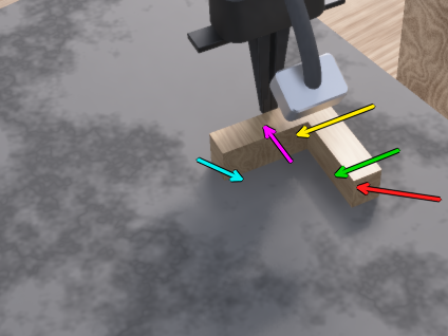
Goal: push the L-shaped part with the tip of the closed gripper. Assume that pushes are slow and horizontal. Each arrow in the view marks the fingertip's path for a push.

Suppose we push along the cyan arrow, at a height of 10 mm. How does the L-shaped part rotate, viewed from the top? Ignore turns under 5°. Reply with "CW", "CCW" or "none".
CCW
